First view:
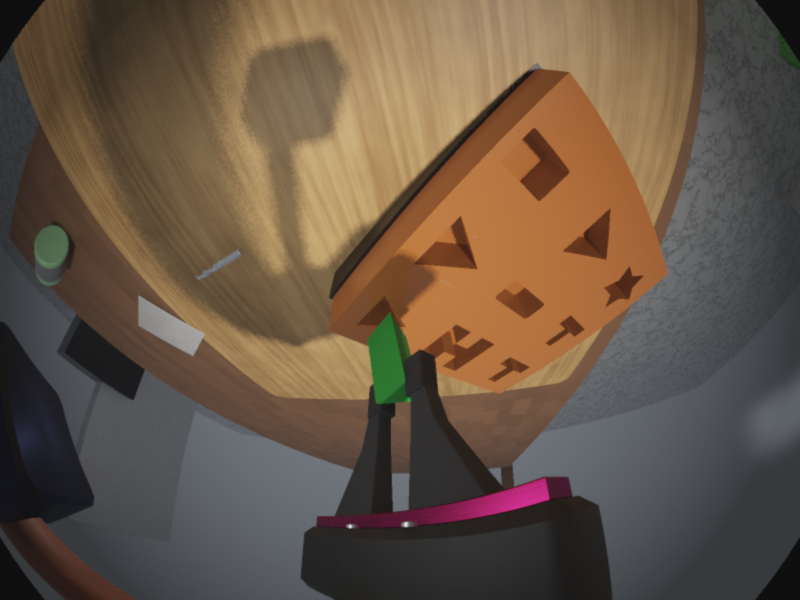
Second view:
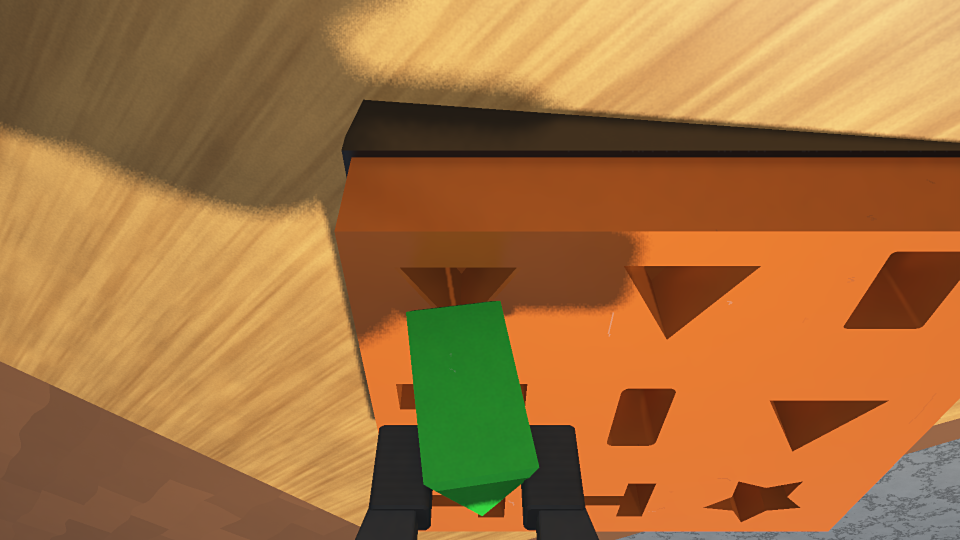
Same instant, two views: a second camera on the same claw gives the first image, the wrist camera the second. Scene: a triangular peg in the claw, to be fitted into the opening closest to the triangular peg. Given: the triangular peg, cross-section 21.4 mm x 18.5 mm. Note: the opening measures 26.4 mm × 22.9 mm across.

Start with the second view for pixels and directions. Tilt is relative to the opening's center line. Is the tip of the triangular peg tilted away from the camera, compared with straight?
No
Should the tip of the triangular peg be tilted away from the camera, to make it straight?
Yes
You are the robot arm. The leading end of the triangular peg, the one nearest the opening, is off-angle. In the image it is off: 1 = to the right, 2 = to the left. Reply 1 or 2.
2
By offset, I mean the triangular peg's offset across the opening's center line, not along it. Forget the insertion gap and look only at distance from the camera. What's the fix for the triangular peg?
Move it toward the camera.
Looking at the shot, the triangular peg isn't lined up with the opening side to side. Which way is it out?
Left
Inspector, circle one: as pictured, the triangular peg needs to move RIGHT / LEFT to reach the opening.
Right
